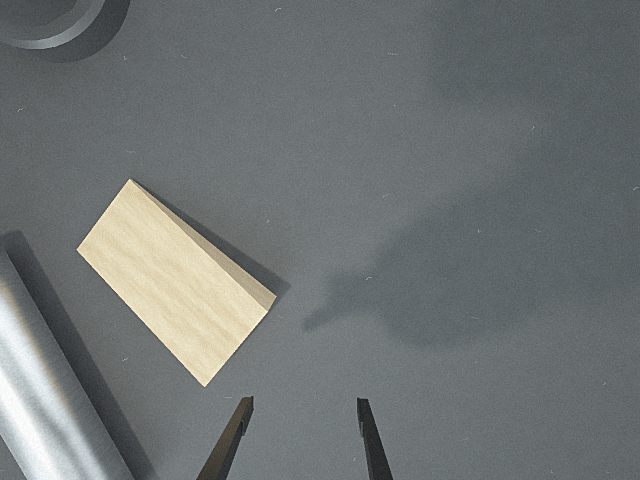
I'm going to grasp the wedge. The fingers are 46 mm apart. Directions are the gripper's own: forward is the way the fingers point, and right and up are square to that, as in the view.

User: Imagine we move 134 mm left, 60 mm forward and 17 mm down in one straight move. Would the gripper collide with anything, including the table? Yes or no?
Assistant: Yes
